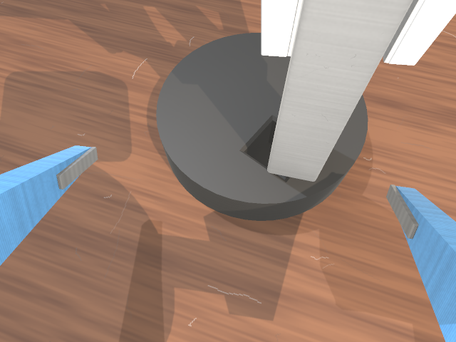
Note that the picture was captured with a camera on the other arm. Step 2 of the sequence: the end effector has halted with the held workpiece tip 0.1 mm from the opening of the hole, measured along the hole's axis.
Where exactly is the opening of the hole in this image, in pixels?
(278, 146)

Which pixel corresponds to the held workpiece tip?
(294, 156)

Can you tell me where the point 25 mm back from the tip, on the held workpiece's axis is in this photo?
(306, 120)

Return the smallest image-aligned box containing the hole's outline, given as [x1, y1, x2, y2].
[244, 118, 313, 178]

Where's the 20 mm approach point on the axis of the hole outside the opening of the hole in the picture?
(285, 118)

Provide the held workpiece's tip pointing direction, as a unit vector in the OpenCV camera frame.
[0.01, 0.45, 0.89]

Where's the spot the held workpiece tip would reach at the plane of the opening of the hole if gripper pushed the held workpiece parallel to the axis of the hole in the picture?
(294, 156)

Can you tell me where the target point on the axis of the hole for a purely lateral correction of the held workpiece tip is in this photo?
(278, 146)

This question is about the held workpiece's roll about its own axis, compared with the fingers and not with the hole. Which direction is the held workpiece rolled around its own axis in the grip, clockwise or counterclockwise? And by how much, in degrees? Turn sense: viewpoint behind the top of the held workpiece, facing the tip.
7 deg clockwise

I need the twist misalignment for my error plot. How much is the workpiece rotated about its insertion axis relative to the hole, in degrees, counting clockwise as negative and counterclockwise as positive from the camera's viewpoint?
26°

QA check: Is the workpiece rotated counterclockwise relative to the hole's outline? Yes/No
Yes

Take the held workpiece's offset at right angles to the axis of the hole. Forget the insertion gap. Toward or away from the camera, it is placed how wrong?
Too much toward the camera

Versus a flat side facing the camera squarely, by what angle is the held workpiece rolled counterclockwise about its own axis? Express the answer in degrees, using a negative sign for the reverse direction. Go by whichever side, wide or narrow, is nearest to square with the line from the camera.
9
